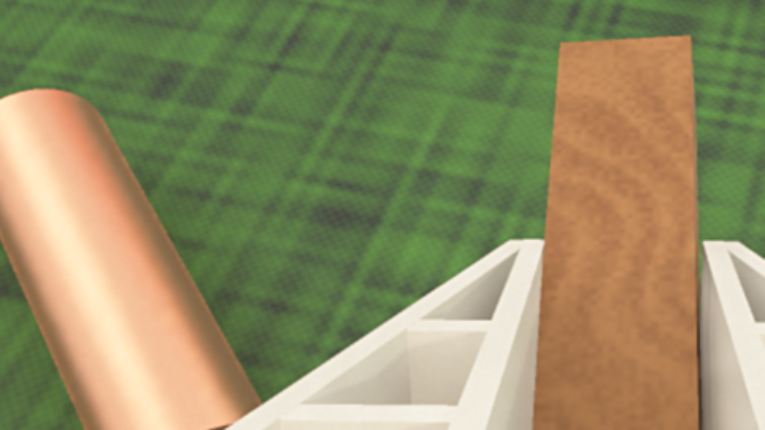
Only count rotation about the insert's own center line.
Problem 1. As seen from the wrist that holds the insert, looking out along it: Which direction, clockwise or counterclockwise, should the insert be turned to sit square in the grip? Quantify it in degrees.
clockwise, 6°
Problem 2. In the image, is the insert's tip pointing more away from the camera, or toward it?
away
